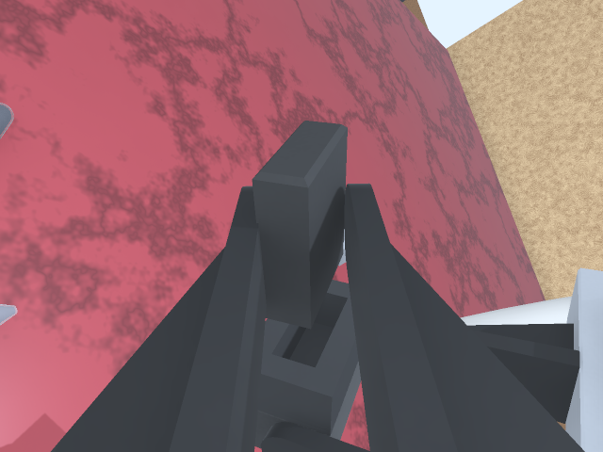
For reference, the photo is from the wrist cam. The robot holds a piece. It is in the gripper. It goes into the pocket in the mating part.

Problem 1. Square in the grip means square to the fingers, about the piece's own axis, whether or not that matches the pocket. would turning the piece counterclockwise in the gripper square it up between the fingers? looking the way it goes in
yes
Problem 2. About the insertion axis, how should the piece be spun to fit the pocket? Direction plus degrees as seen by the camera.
CW 3°
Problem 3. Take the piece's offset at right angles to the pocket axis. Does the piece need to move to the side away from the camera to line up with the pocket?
Yes
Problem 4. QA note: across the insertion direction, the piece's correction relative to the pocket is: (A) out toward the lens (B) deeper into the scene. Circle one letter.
B
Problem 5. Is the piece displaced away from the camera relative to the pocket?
No
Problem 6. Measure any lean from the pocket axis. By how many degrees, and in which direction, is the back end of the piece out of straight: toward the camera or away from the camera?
3°, toward the camera
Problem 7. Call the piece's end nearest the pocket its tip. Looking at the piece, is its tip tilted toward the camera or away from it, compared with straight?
away
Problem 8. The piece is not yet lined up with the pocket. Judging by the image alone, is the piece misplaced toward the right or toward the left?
Toward the left
